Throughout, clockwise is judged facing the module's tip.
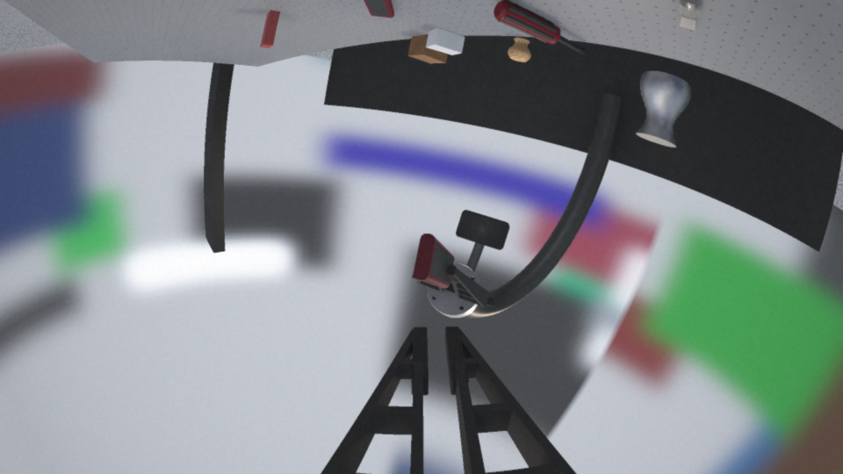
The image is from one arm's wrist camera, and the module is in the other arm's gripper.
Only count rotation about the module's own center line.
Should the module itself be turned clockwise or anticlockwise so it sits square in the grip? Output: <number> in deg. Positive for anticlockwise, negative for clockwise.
-9
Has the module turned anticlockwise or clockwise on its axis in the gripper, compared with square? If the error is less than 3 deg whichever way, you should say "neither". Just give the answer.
Anticlockwise
